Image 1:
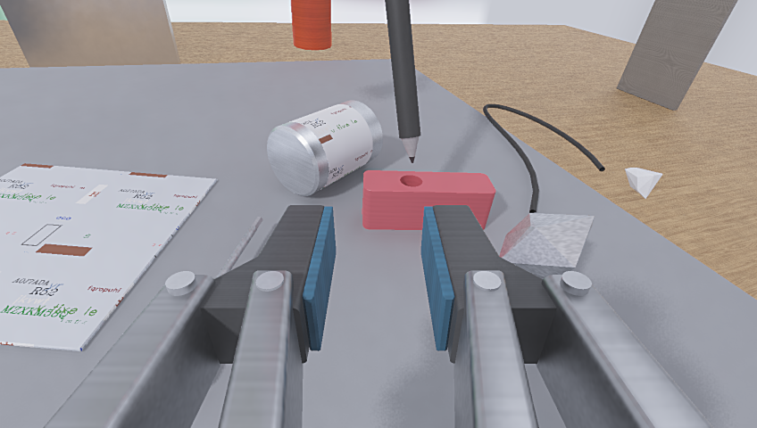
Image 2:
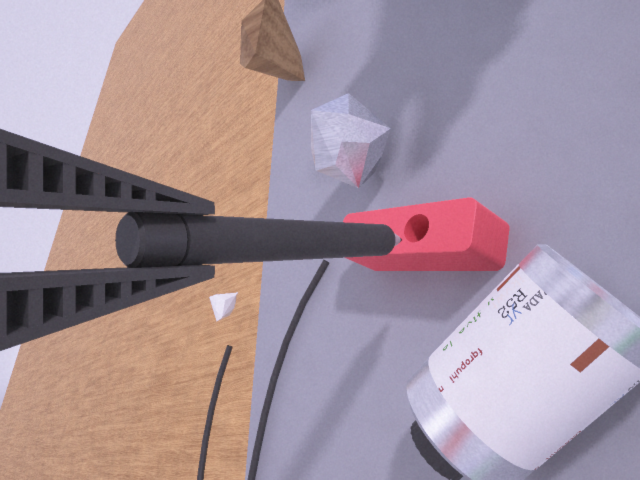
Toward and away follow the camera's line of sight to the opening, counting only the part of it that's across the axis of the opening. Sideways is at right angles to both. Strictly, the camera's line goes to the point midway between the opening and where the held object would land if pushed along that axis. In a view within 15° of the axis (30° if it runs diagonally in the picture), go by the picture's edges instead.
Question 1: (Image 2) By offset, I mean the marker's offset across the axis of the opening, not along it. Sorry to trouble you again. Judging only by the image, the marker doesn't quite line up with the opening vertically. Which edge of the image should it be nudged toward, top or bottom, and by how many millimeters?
Top, 9 mm
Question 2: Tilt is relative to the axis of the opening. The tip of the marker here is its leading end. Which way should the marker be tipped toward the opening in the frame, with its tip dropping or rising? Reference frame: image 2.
dropping
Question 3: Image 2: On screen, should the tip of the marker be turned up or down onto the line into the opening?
down
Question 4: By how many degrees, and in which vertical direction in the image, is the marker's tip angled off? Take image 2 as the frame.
13° up
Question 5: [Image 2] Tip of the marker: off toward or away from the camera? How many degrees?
Away, 17°
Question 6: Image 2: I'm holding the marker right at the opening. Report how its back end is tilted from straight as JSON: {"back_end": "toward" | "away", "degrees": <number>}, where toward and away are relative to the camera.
{"back_end": "toward", "degrees": 17}
